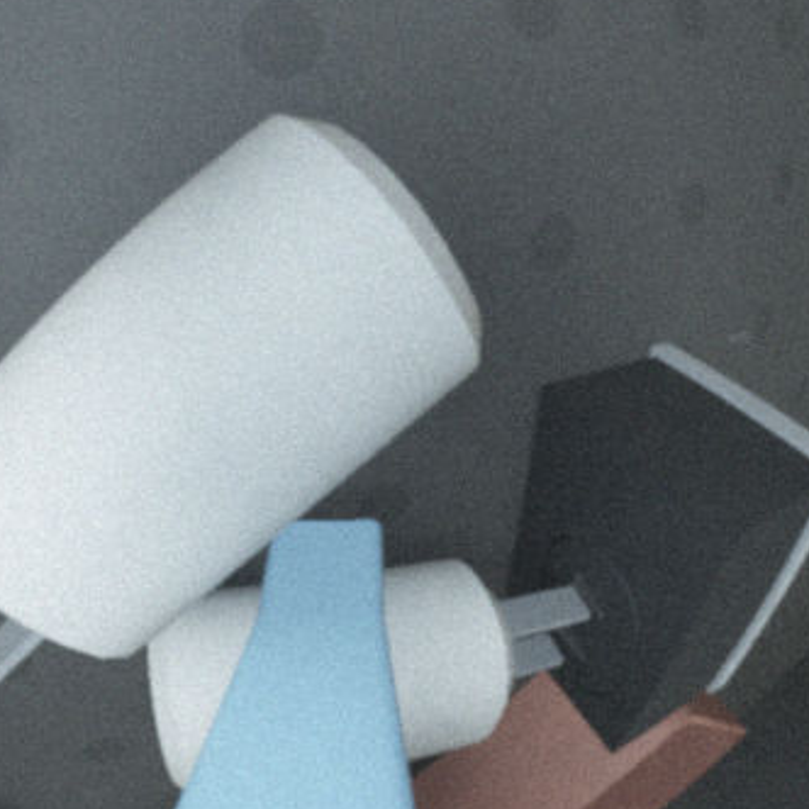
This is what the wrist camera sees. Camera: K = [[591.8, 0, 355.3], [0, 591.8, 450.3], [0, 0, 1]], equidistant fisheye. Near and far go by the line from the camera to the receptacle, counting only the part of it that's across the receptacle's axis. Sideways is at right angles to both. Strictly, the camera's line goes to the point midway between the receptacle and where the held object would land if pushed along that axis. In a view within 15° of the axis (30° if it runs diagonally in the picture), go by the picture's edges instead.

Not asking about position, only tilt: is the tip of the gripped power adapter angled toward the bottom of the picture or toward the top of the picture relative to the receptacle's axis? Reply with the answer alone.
Down
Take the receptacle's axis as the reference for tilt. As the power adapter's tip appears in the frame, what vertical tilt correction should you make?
Tip tilted up
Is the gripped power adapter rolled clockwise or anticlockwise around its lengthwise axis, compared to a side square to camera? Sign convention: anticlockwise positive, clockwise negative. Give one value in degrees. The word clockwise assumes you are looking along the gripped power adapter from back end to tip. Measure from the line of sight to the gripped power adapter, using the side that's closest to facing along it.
32
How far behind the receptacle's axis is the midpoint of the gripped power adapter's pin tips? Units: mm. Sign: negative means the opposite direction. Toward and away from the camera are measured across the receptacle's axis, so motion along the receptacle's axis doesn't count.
1.0
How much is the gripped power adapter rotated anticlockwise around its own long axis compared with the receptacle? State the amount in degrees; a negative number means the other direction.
-2
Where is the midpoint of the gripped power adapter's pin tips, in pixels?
(568, 626)
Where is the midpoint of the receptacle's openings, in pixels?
(581, 619)
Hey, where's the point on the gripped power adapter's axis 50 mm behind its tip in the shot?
(274, 685)
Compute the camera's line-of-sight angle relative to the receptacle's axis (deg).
58°
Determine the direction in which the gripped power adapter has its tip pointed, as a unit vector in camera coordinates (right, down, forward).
[0.96, -0.07, 0.28]
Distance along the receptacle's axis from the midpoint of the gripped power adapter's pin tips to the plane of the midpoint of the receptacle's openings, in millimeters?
2.5 mm
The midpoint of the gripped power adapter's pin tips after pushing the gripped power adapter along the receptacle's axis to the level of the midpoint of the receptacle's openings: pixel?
(578, 620)
